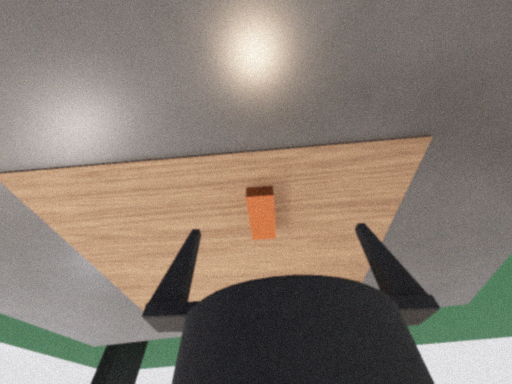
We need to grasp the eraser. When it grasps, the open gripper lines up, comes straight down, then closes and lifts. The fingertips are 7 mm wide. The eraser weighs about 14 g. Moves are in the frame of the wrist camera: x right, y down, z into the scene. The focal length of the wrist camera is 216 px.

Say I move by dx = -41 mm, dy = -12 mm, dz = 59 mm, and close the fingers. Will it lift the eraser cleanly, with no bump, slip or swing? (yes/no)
no

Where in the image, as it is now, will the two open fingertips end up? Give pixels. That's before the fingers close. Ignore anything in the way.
(170, 205) and (277, 201)

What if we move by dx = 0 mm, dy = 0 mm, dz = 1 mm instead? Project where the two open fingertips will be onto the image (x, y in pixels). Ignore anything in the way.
(200, 231) and (355, 225)

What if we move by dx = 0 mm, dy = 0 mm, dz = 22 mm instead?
(208, 225) and (341, 221)
